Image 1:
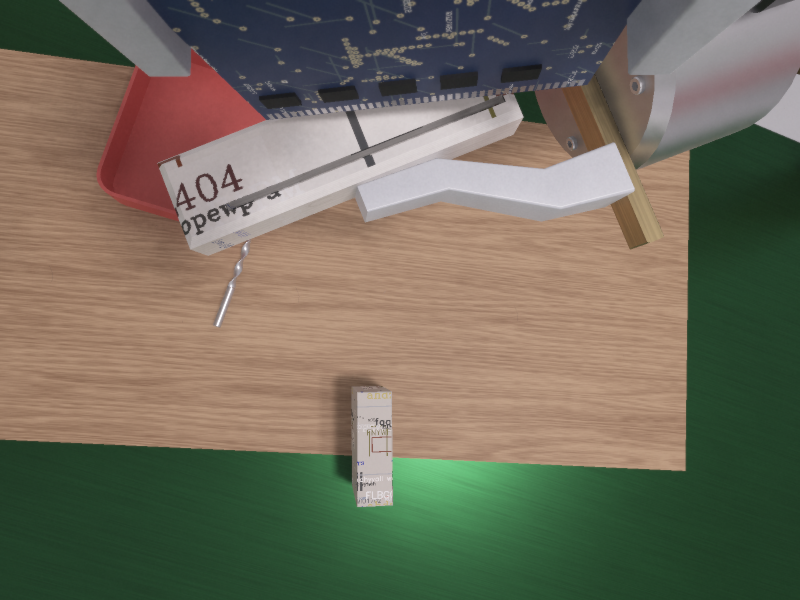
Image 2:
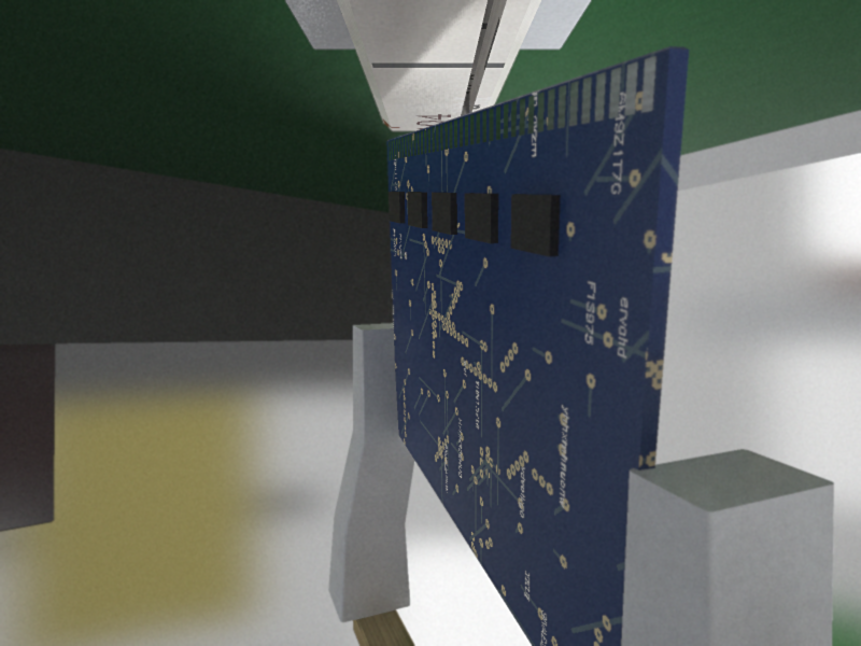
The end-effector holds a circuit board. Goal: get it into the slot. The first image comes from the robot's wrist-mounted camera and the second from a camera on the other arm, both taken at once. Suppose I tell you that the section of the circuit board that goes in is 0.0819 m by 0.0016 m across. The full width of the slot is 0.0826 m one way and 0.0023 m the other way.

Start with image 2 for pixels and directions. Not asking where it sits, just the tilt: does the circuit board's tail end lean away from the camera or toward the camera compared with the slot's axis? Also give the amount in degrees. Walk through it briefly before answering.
If it were straight, the circuit board would be seen about 78° from end-on
It's seen about 84° from end-on
Its tail end leans 84 - 78 = 6° away from the camera, so its leading end points toward the camera
Final answer: away, 6°

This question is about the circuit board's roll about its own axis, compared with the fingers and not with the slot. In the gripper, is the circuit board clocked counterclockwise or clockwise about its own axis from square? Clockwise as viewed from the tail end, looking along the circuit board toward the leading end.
counterclockwise

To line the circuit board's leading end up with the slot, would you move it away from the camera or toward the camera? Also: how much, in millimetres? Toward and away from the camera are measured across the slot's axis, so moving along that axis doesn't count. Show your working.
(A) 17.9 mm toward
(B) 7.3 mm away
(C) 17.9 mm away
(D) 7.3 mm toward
Image 2: leading end at (463, 116), slot at (479, 65)
Image 1: leading end at (422, 100), slot at (365, 152)
Let g be the gap along the axis, d the offset away from image 2's camera, and s the offset to the right in image 2
s ≈ -2.2 mm
In image 2 it looks 6.2 mm out along the axis: 0.96 g + 0.28 d = 6.2
In image 1 it looks 16.8 mm across the axis (right is positive): -0.97 d + 0.24 s = 16.8
Solving: g = 11.7 mm, d = -17.9 mm
Final answer: C

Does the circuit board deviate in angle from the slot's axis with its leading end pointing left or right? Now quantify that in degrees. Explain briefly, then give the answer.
Leading end at (463, 116)
50 mm back along its center line: (465, 457)
If it were straight, that would be at (461, 471)
The difference has a component of 3.8 px right
At about 6.65 px/mm, that's 3.8 / 6.65 = 0.6 mm
Its tail end leans asin(0.6 / 50) = 1° that way, so its leading end points left
Final answer: left, 1°

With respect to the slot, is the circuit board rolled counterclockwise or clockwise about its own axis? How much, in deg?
clockwise, 18°

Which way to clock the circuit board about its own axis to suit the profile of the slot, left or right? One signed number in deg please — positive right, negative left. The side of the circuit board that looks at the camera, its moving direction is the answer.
-18
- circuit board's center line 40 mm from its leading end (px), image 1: (410, 18)
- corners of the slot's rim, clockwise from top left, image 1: (229, 202), (498, 95), (501, 103), (232, 210)
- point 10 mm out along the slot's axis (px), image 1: (363, 140)
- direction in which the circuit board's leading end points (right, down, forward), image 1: [0.09, -0.01, 1.00]
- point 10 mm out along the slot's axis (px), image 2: (478, 129)
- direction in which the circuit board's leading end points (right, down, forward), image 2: [-0.02, -0.97, -0.24]
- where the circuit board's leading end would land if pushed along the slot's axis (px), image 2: (464, 24)
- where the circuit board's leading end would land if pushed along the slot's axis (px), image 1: (420, 118)

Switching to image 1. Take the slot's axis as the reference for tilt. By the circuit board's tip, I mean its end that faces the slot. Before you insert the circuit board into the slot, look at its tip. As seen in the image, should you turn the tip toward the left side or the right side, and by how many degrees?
The left side, 5 degrees

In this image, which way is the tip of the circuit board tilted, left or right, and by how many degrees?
Right, 5 degrees
